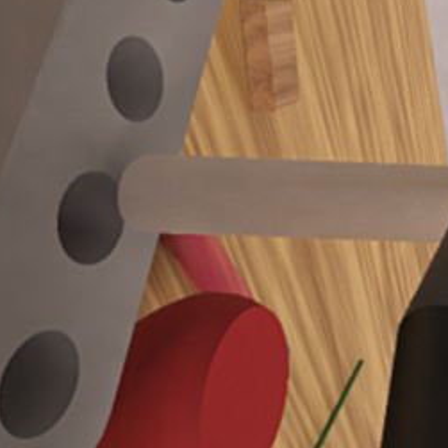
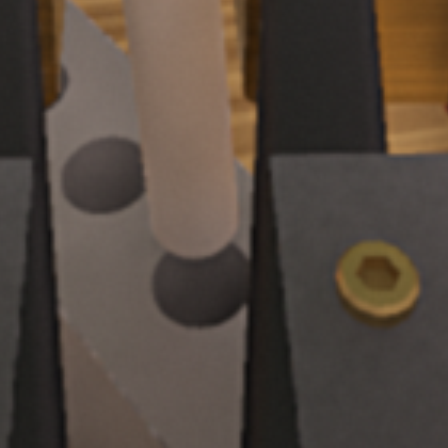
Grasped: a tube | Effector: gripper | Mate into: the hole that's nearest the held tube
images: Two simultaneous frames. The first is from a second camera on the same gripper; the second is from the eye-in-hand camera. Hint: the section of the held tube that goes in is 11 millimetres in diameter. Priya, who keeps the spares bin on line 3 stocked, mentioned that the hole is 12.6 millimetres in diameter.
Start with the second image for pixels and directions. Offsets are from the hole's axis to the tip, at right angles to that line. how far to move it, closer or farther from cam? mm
closer, 5.5 mm
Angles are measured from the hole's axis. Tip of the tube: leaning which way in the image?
Left
